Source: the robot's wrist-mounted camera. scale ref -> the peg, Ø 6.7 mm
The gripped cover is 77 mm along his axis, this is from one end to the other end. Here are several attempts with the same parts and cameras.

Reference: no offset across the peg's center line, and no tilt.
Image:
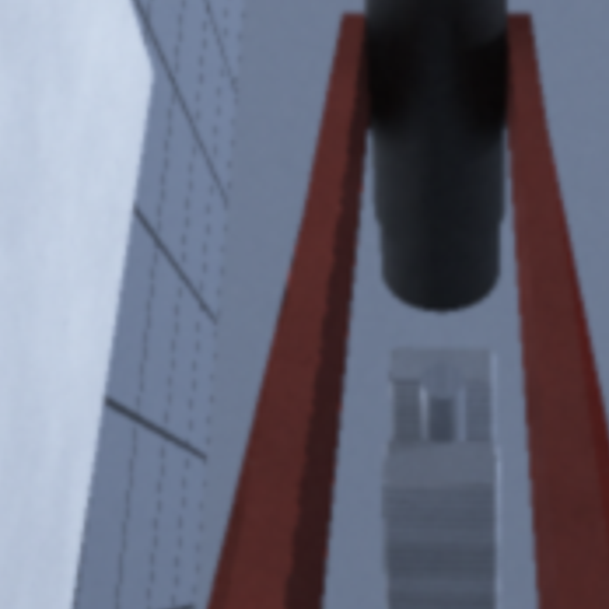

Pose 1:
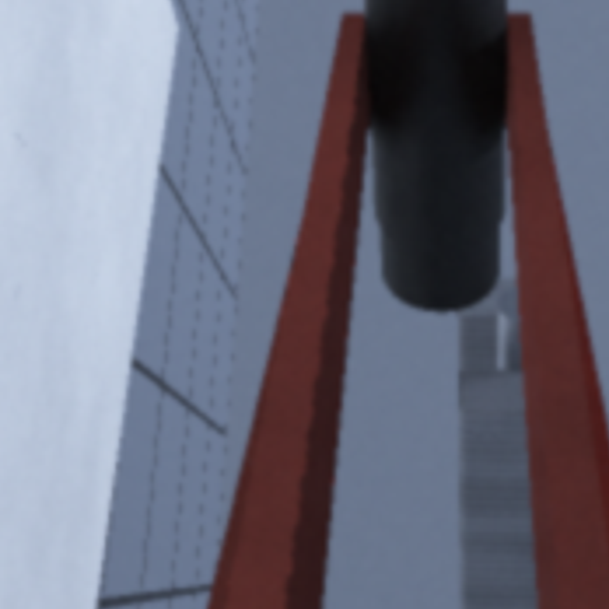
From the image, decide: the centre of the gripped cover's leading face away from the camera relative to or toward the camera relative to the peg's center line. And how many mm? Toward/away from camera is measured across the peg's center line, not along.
away, 4.8 mm

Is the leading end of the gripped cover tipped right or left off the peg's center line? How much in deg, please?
0 deg

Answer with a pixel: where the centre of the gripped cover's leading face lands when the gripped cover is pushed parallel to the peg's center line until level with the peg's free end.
[440, 277]

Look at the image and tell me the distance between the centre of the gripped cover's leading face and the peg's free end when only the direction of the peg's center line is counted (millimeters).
1.5 mm

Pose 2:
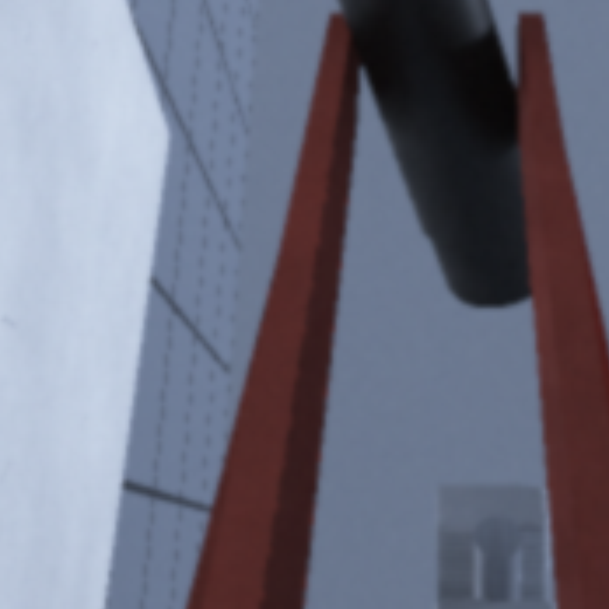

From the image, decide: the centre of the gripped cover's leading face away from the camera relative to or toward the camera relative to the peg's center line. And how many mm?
away, 16.2 mm

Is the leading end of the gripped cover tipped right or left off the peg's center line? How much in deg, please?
right, 15 deg

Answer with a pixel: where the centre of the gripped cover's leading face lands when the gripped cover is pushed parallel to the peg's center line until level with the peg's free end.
[500, 440]

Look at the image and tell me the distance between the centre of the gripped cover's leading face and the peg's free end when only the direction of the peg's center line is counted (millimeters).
35.1 mm

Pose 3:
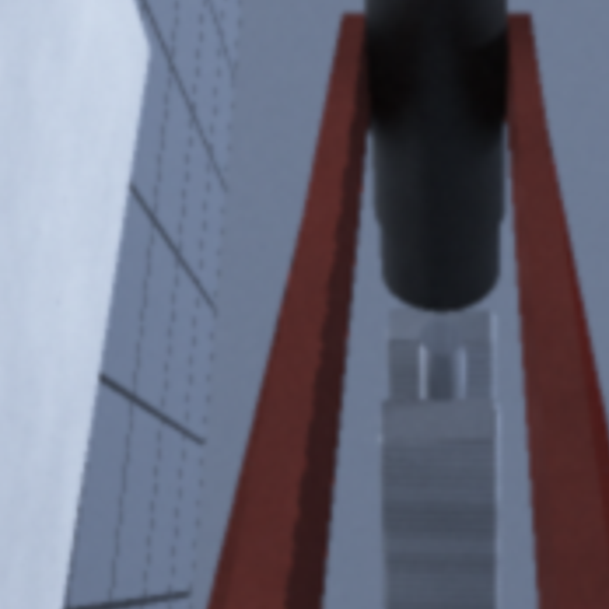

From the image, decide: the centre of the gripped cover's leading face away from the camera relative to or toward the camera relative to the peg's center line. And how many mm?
away, 0.2 mm

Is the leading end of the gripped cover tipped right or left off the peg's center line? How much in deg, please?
0 deg

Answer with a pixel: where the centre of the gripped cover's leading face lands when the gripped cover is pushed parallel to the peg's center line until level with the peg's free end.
[441, 336]

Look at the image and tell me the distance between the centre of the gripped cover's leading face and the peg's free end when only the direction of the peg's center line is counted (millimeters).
12.7 mm

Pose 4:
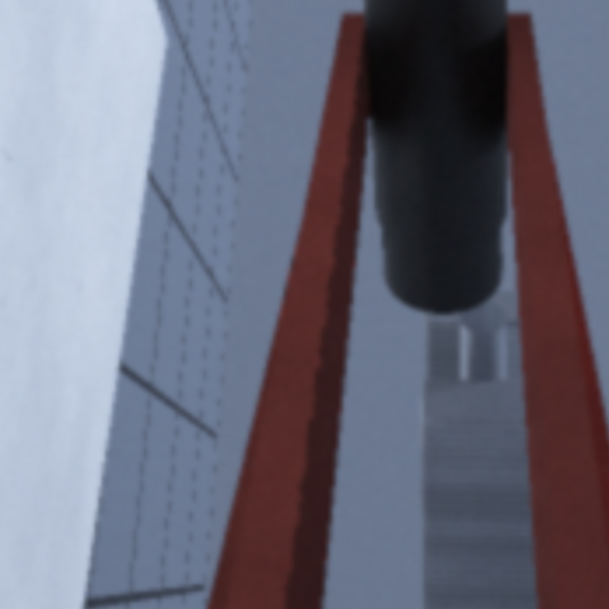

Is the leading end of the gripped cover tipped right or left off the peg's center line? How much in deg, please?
right, 1 deg

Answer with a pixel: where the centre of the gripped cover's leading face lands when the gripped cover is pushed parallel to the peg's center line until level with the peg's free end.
[444, 317]

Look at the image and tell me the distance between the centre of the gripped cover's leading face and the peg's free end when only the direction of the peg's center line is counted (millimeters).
8.6 mm

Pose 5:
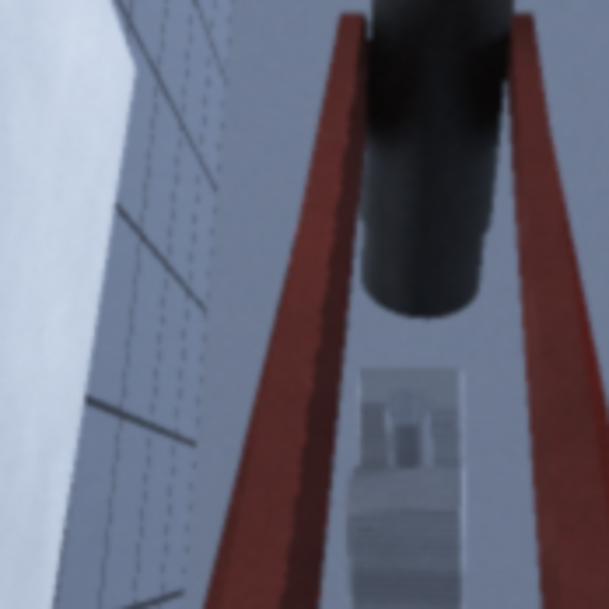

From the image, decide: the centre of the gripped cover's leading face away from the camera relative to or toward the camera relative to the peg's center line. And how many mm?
away, 1.1 mm

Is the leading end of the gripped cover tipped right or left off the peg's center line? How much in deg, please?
left, 5 deg

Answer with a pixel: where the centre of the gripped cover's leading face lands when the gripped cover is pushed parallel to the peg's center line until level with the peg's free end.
[423, 400]

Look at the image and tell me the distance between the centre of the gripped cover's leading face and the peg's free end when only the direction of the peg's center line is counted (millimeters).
24.2 mm

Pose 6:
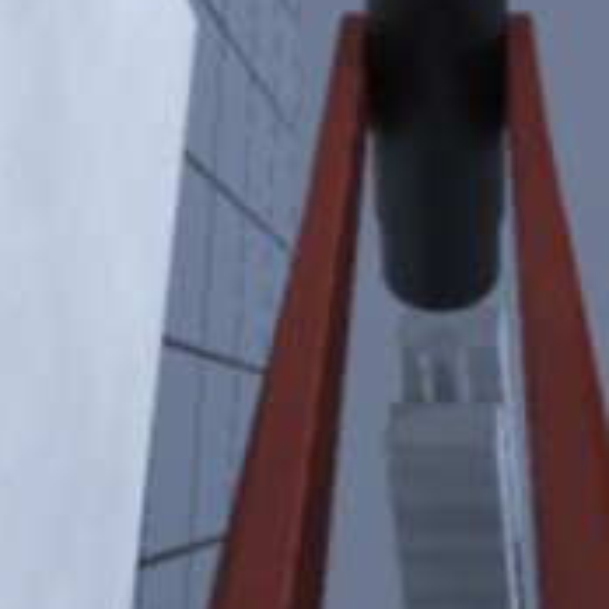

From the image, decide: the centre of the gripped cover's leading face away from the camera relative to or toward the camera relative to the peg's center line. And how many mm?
toward, 0.8 mm

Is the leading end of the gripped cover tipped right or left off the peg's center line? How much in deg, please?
left, 5 deg

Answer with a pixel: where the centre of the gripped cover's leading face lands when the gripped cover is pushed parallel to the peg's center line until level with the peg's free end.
[450, 347]

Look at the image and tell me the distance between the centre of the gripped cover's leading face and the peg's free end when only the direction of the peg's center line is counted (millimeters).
16.2 mm

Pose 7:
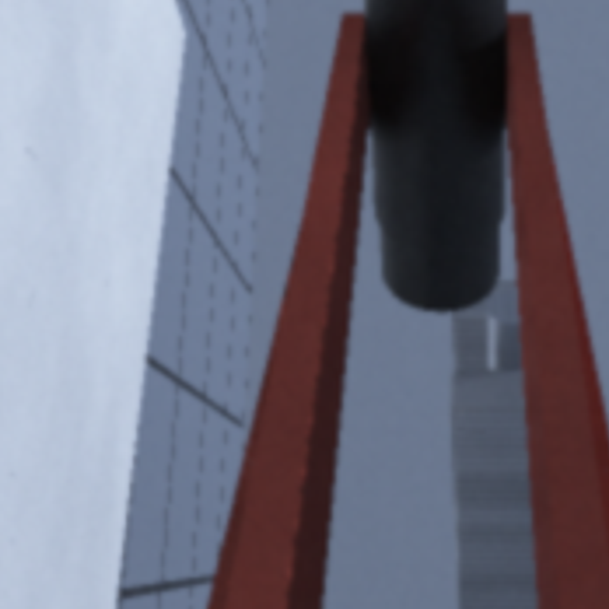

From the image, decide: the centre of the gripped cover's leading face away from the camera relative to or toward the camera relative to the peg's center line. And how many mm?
toward, 0.7 mm

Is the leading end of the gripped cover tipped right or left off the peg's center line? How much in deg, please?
left, 1 deg

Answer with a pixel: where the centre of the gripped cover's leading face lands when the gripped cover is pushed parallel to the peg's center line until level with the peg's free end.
[442, 310]

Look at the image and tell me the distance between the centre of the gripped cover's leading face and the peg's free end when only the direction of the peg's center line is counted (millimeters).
7.9 mm
